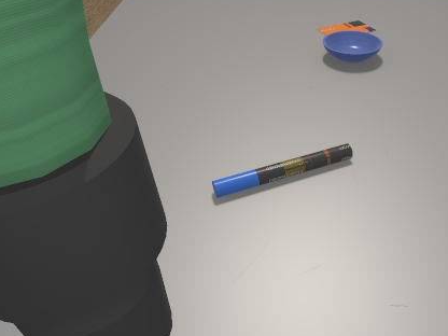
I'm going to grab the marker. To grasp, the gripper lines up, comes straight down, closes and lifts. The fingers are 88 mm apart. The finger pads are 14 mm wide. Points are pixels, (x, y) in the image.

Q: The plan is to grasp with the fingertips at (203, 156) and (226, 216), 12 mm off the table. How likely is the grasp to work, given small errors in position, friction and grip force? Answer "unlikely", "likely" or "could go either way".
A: could go either way
